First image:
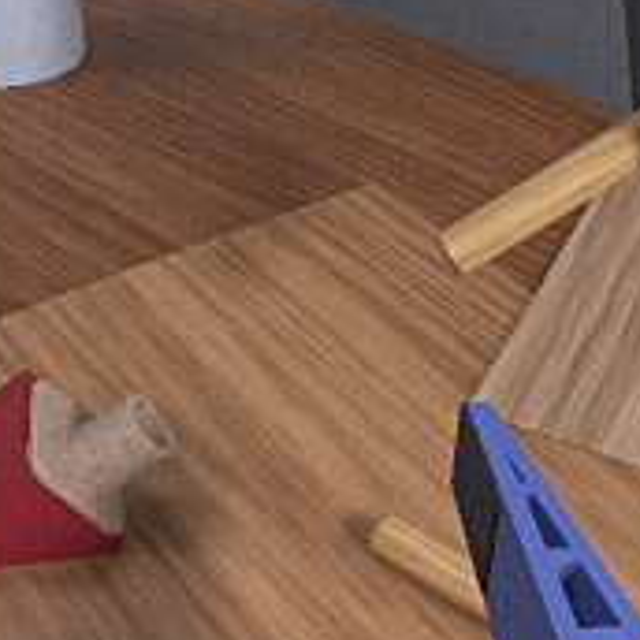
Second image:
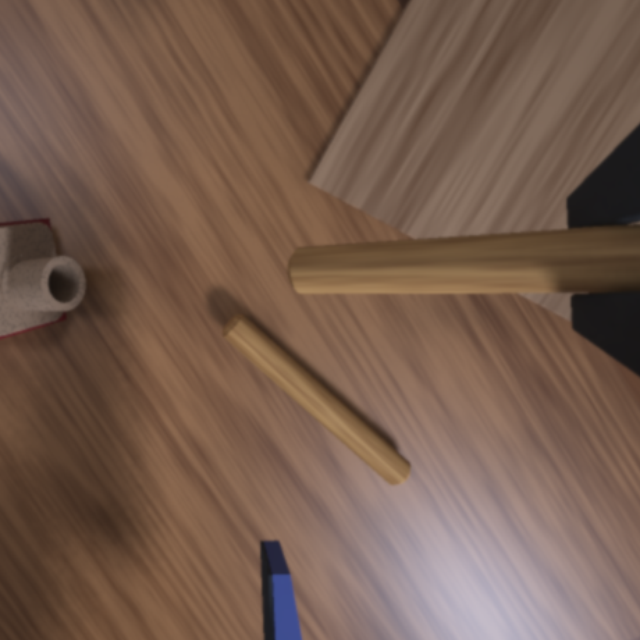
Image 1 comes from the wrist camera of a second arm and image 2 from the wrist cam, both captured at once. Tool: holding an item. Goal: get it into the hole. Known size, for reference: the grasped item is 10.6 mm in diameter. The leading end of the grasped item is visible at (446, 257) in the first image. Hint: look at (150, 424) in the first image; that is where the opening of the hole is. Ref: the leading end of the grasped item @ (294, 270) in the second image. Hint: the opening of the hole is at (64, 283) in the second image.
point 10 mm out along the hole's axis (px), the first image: (184, 402)
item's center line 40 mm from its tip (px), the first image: (604, 161)
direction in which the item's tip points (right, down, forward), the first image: [-0.80, 0.48, 0.36]
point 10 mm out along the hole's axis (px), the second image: (84, 282)
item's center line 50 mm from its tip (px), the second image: (573, 260)
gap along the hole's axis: 77.5 mm
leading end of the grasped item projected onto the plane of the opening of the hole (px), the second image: (76, 283)
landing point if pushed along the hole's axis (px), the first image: (164, 438)
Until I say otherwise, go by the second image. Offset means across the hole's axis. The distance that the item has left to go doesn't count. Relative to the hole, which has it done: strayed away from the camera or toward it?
away
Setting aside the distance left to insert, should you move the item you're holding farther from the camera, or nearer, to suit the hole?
Nearer
